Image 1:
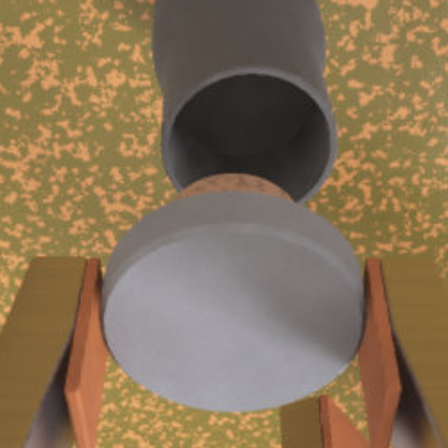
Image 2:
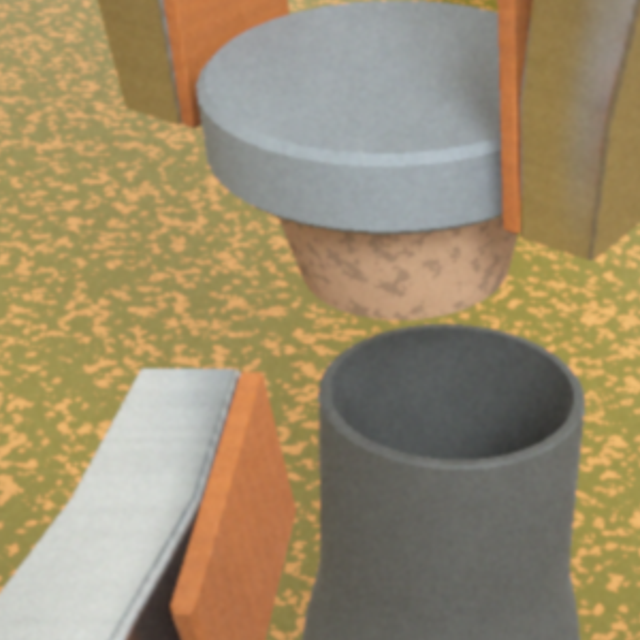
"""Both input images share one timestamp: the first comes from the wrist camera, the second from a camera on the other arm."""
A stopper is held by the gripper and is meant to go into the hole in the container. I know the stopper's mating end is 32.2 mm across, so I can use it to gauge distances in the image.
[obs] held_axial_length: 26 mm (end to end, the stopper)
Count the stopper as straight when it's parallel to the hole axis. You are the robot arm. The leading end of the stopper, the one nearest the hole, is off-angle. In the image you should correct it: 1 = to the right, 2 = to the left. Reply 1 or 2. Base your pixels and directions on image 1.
2
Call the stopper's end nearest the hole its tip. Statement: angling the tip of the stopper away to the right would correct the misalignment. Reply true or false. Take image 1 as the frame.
false
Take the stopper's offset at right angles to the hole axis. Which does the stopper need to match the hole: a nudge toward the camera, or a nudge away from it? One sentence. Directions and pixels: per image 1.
It needs a nudge toward the camera.
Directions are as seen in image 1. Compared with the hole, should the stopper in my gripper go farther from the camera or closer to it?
It should go closer to the camera.
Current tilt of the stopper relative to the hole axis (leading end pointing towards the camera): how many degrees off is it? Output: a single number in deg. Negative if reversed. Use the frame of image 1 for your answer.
4
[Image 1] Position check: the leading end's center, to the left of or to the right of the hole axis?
Left
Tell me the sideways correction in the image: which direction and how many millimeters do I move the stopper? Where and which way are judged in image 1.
Right, 4.7 mm
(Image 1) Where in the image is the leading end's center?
[232, 230]
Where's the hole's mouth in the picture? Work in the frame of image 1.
[249, 149]
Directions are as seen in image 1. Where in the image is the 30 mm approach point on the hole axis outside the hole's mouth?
[259, 236]
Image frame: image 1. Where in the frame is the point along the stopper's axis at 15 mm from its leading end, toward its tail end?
[232, 284]
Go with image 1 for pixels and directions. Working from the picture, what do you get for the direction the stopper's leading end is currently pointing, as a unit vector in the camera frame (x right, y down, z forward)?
[0.00, -0.70, 0.71]
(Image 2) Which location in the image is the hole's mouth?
[453, 390]
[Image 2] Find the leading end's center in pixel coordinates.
[406, 264]
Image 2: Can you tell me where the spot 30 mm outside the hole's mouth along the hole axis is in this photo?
[462, 190]
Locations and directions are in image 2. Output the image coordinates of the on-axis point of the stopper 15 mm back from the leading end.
[399, 158]
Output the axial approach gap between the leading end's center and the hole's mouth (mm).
20.1
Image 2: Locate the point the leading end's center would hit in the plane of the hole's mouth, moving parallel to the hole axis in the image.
[403, 396]
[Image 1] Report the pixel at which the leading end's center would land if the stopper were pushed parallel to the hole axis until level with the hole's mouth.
[228, 173]
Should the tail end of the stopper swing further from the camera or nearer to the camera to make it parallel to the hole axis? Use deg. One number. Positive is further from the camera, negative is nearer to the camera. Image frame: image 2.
2
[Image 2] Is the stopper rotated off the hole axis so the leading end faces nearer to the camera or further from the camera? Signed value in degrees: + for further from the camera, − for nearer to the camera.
2
